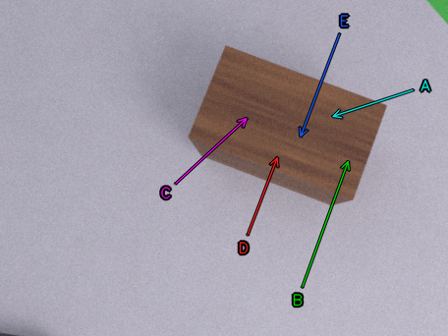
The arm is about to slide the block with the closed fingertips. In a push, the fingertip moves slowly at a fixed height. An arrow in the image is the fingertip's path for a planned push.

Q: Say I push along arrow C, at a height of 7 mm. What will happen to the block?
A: It slides, and turns clockwise by about 35° (seen from above).
